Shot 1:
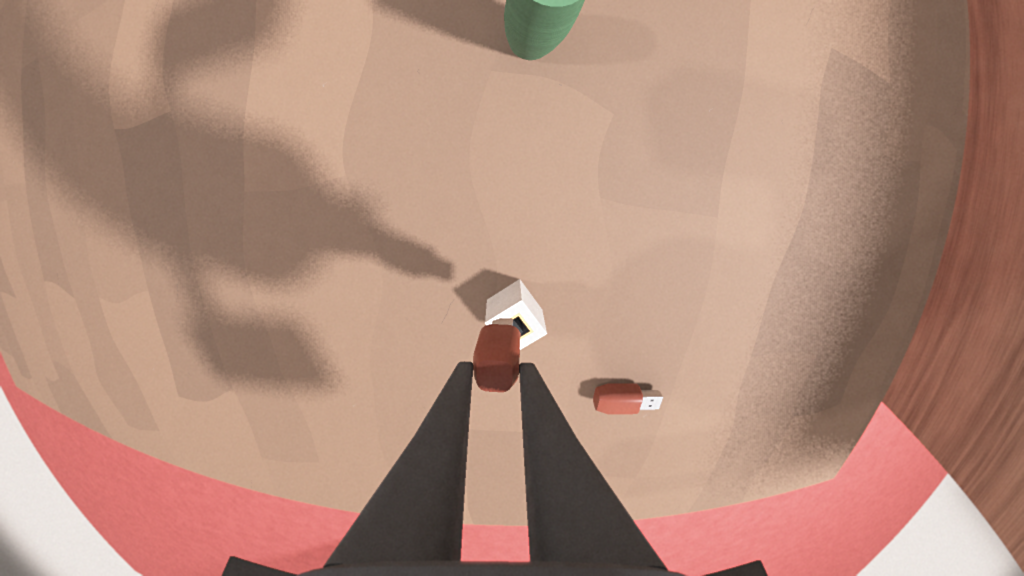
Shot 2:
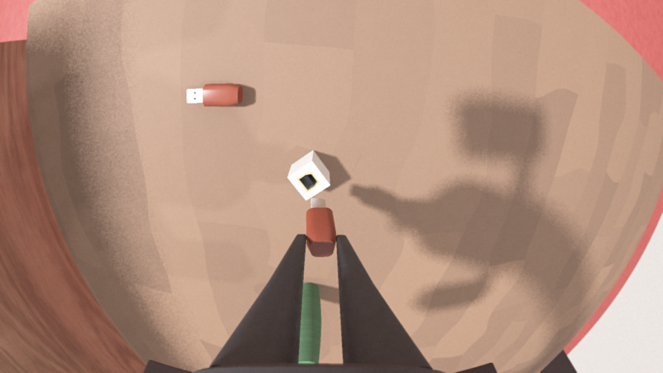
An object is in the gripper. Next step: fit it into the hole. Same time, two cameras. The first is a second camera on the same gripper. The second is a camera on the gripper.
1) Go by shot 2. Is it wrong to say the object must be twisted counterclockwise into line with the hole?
No

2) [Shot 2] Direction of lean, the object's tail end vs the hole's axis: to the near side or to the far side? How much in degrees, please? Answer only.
Far side, 6 degrees

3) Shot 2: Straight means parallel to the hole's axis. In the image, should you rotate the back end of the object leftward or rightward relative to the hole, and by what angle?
Leftward, 4°

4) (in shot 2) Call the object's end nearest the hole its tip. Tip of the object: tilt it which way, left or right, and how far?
4° to the right

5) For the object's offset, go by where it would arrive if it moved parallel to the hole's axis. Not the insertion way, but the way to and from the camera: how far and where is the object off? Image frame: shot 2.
7.0 mm too far from the camera

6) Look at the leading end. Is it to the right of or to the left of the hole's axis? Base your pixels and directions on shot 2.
Right
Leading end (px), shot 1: (502, 328)
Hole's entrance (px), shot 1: (516, 328)
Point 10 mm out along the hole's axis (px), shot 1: (517, 342)
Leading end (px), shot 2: (318, 203)
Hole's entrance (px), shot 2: (308, 181)
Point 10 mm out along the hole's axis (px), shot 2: (307, 188)
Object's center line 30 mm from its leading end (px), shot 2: (321, 242)
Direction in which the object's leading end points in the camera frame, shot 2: [-0.11, -0.50, 0.86]
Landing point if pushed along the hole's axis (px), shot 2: (318, 193)
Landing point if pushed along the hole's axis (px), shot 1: (502, 311)

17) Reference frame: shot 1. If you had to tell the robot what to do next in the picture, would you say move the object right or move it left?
I'd say move it right.

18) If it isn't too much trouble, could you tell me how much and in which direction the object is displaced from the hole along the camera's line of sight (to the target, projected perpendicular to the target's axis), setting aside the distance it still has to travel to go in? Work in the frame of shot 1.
7.7 mm toward the camera

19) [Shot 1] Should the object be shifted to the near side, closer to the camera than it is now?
No
